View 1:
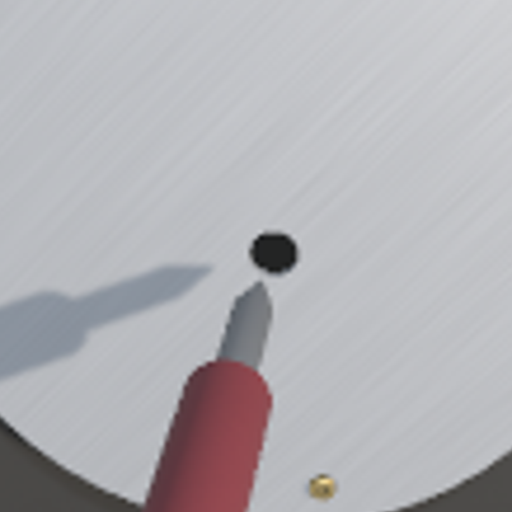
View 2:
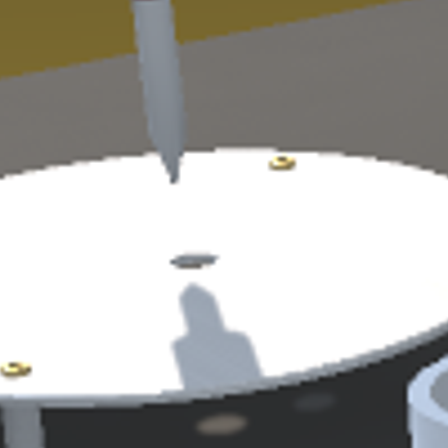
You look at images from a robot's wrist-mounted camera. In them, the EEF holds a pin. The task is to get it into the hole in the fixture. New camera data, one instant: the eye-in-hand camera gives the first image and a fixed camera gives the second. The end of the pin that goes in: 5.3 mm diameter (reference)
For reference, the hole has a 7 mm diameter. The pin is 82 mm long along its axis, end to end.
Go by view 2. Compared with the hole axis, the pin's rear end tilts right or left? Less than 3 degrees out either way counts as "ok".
ok

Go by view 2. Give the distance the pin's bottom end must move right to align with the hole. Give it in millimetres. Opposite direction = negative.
2

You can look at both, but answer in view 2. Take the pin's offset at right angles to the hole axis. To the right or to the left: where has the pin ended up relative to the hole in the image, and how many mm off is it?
To the left, 2 mm

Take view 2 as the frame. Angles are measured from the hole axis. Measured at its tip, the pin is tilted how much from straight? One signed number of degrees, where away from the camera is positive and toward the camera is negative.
+4°

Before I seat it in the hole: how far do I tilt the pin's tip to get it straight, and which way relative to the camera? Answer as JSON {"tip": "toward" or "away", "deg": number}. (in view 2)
{"tip": "toward", "deg": 4}
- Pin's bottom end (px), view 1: [261, 283]
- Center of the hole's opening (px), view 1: [274, 254]
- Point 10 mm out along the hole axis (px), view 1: [270, 286]
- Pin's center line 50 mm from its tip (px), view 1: [200, 492]
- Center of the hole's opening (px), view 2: [194, 260]
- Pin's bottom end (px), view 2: [174, 184]
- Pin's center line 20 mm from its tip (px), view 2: [157, 50]
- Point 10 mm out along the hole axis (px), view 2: [187, 193]
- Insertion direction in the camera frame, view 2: [0.06, 0.91, 0.42]
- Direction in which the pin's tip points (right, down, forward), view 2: [0.08, 0.87, 0.48]
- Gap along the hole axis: 12 mm
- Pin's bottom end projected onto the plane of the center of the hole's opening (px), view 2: [182, 263]
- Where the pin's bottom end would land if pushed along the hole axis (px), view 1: [265, 245]
